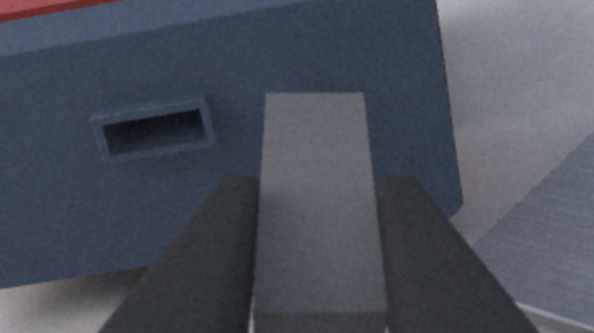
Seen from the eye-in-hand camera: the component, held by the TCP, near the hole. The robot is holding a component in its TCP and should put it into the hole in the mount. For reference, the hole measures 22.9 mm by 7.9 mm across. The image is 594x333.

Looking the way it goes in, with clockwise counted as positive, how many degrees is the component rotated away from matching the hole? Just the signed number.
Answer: +11
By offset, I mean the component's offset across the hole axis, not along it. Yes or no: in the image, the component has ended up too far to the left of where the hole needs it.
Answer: No
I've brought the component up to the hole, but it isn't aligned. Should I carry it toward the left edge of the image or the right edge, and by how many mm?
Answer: The left edge, 33.0 mm
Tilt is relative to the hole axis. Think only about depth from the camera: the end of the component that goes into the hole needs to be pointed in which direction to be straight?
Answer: Away from the camera
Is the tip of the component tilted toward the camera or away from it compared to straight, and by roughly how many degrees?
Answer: Toward the camera, 8°
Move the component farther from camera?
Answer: Yes
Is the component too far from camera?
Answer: No
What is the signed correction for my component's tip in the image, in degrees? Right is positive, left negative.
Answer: 3°
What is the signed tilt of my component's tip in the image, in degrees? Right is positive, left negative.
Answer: -3°
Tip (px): (314, 104)
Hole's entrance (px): (154, 132)
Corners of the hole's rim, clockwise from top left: (101, 125), (199, 108), (207, 139), (111, 156)
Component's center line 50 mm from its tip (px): (318, 263)
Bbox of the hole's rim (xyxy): [101, 108, 207, 156]
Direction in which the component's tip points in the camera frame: [-0.02, -0.54, 0.84]
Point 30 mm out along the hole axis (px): (127, 198)
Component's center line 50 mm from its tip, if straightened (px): (311, 225)
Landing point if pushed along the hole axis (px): (315, 93)
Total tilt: 9°
